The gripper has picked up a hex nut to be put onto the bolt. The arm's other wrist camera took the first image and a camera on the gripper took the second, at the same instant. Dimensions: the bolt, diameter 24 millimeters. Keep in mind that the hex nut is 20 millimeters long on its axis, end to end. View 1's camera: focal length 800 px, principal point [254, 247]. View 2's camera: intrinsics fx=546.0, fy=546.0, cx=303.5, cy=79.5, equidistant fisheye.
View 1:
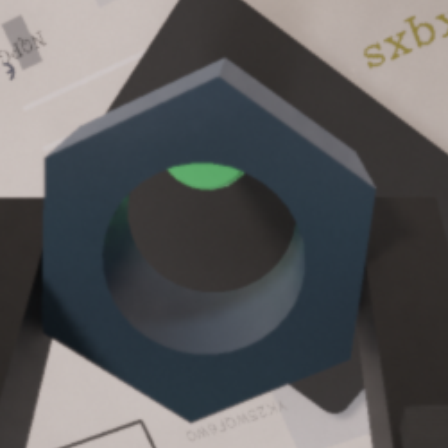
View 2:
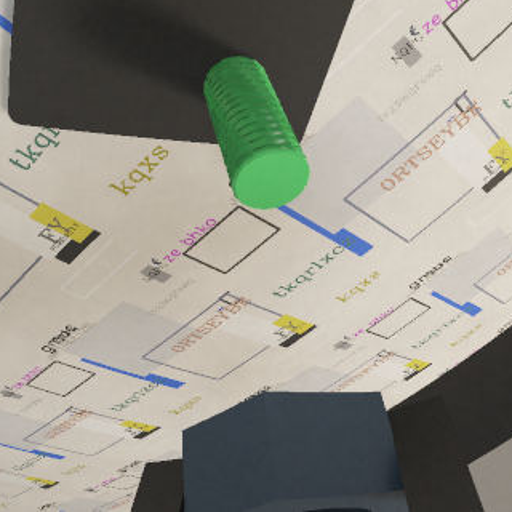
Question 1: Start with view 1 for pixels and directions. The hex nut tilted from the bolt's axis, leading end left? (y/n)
yes
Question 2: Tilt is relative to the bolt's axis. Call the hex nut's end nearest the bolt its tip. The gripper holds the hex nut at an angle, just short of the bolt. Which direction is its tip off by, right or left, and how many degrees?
Left, 8 degrees
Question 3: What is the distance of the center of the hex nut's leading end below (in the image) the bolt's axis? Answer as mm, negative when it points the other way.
2.3
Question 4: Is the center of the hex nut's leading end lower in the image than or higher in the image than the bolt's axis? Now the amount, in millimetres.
lower, 2.3 mm
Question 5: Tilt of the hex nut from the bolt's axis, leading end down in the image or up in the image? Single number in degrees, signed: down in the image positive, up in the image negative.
-5
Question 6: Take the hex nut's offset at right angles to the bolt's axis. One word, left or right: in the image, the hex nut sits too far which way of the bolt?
right
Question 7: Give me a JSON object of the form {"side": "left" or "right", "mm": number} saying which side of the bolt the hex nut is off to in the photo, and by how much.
{"side": "right", "mm": 15.5}
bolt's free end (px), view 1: [204, 140]
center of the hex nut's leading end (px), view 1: [212, 214]
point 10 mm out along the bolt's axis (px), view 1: [195, 145]
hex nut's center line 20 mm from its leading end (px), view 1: [204, 261]
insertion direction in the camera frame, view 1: [0.14, -0.24, 0.96]
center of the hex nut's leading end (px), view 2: [292, 433]
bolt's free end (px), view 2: [272, 182]
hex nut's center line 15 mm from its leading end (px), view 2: [303, 500]
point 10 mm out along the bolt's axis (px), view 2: [281, 205]
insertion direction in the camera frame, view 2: [-0.30, -0.51, 0.80]
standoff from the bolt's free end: 72.2 mm
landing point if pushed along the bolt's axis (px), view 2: [220, 198]
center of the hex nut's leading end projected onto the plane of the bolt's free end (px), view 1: [270, 151]
